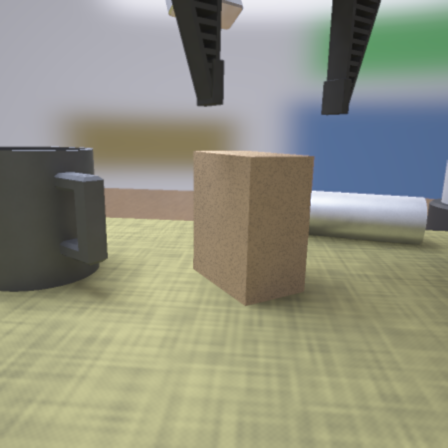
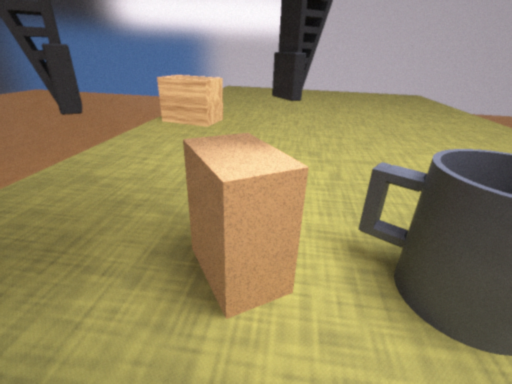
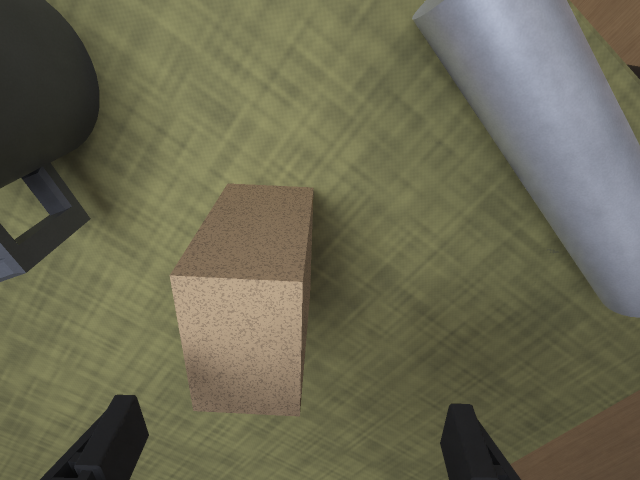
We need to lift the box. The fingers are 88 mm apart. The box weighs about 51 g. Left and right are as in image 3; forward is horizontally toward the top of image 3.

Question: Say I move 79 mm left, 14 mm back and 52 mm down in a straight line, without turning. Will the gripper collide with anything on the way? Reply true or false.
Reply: true
